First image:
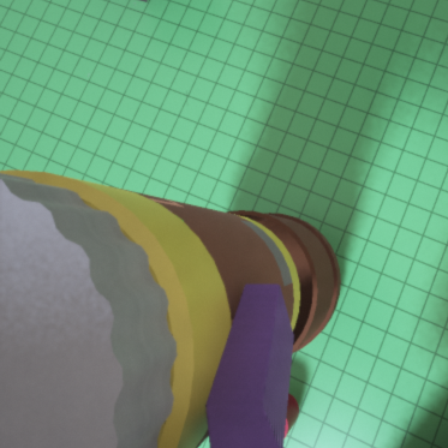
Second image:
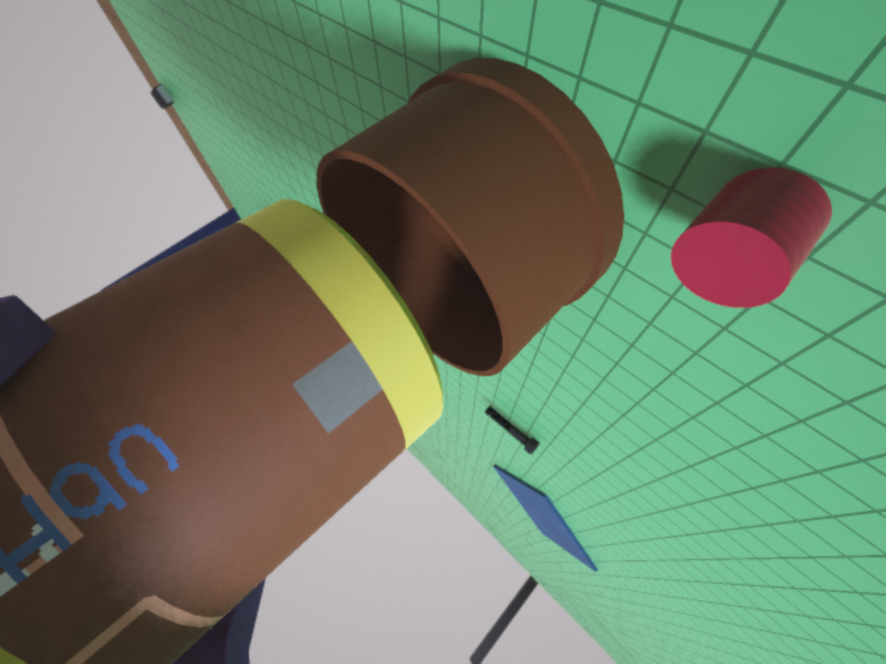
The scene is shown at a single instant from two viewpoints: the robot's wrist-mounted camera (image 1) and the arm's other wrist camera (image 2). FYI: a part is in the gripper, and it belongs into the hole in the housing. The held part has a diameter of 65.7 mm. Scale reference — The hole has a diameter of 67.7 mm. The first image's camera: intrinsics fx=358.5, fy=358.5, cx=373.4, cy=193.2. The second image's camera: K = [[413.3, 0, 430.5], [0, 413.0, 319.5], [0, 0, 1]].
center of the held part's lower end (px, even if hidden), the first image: [217, 297]
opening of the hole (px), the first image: [237, 291]
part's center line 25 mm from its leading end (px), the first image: [184, 308]
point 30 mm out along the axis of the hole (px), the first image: [197, 302]
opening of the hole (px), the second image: [404, 277]
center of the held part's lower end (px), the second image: [358, 315]
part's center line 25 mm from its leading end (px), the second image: [272, 375]
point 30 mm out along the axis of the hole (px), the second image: [316, 350]
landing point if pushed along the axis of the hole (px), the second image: [404, 277]
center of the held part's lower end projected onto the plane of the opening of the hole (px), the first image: [237, 291]

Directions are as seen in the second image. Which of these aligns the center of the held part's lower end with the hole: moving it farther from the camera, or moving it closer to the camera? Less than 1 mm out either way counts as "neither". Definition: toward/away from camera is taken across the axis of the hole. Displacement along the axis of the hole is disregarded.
neither

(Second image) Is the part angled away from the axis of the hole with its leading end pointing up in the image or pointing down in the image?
down

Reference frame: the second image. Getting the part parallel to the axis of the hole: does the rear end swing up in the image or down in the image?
down

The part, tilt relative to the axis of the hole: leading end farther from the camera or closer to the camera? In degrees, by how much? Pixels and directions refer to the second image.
3° farther

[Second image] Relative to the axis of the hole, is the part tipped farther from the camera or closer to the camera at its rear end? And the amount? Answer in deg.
3° closer
